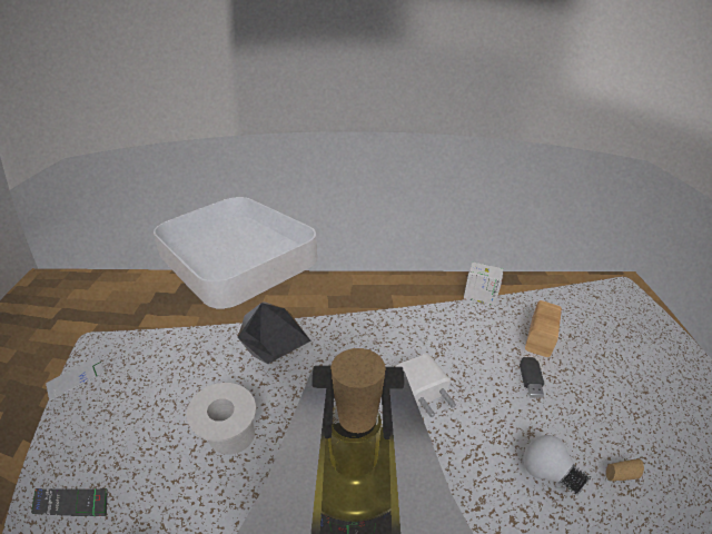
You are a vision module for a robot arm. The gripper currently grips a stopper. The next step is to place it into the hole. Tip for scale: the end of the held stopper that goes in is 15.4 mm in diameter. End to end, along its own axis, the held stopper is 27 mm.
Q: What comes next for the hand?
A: Shift the stopper 1 mm left. Then push it straight in.
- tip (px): (357, 417)
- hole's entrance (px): (353, 419)
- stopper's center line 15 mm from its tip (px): (357, 391)
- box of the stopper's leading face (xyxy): [338, 402, 376, 432]
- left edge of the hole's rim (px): (331, 419)
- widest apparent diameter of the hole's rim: 45 px
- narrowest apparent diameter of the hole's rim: 36 px
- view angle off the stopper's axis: 34°
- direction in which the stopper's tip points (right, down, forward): [0.00, 0.84, 0.54]
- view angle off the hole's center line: 34°
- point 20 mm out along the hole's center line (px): (353, 384)
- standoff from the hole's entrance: 2 mm
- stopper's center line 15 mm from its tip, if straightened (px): (357, 391)
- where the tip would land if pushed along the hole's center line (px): (357, 420)
